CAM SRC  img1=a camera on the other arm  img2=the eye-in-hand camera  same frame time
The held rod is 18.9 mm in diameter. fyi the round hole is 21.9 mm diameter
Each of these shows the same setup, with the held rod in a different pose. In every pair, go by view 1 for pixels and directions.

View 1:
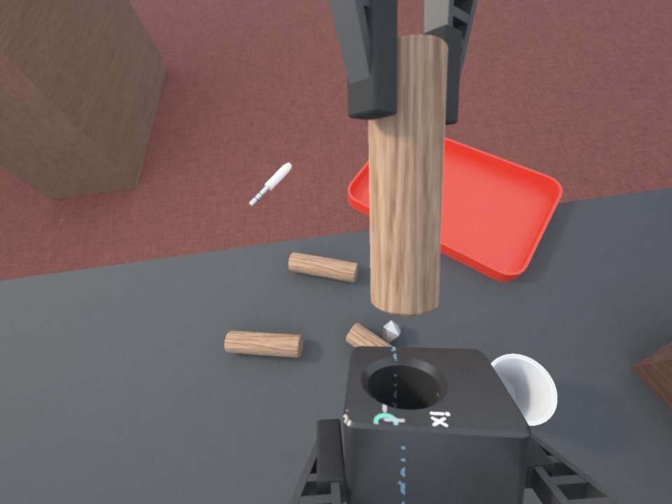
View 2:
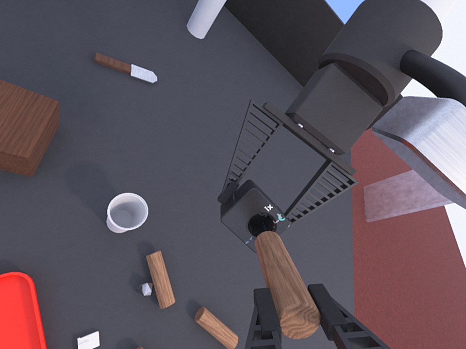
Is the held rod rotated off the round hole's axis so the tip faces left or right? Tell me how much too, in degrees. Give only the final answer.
0 degrees
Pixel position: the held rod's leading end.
[404, 303]
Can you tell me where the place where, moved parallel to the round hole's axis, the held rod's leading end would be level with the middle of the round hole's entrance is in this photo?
[403, 379]
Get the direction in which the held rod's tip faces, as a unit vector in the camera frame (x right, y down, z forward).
[0.04, 0.97, 0.22]

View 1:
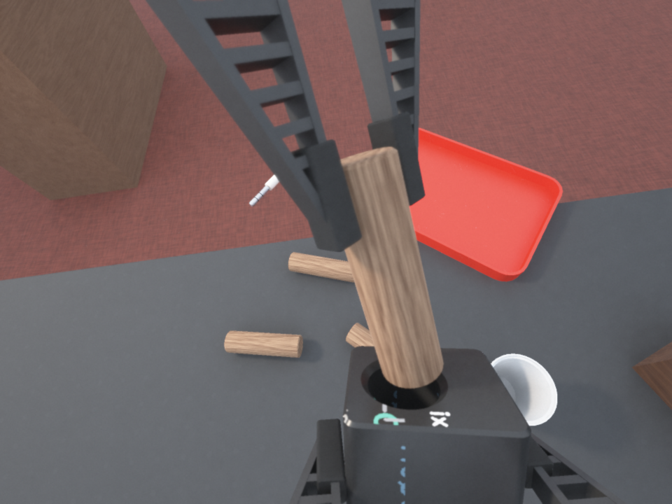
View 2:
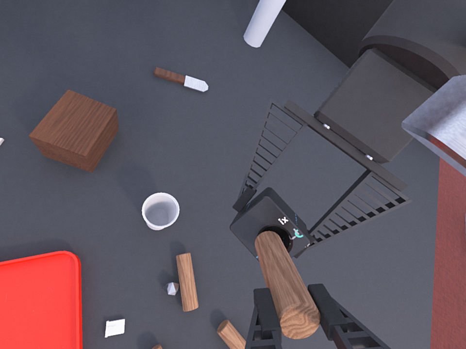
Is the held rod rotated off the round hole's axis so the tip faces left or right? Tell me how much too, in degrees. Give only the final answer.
right, 12 degrees
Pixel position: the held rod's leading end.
[412, 366]
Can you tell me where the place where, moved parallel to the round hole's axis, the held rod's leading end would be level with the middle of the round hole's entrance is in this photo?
[412, 373]
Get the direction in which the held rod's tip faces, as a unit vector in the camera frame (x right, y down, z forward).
[0.29, 0.89, 0.35]

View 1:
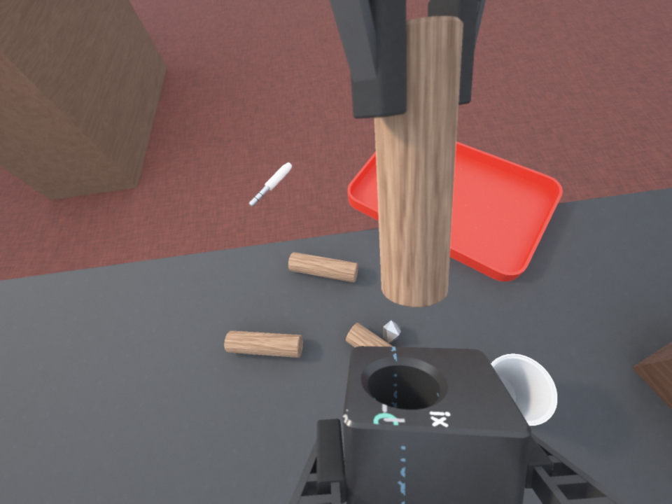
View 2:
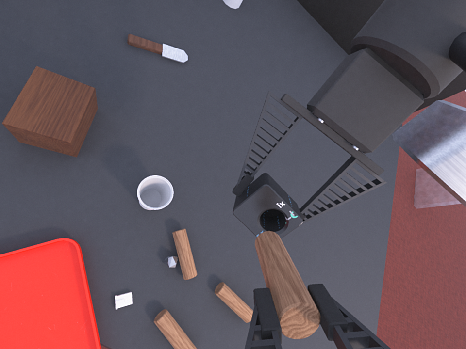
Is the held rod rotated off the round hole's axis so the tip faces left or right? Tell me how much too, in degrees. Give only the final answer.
right, 1 degree
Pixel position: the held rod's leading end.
[414, 290]
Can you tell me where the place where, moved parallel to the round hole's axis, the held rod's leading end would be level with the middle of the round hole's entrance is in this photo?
[412, 372]
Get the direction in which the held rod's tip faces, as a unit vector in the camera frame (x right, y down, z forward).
[0.10, 0.91, 0.41]

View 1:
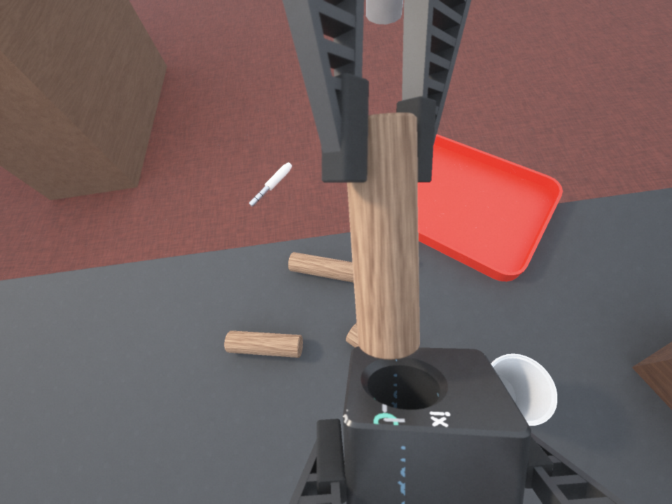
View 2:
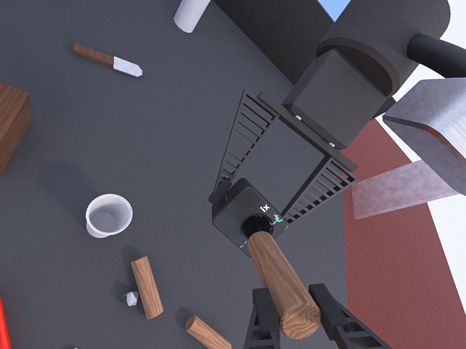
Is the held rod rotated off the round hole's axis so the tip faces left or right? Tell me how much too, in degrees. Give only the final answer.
right, 2 degrees
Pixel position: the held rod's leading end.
[388, 343]
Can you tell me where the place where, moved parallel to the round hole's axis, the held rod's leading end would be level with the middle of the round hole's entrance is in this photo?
[388, 371]
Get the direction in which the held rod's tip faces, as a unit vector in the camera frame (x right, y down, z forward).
[0.08, 0.96, 0.25]
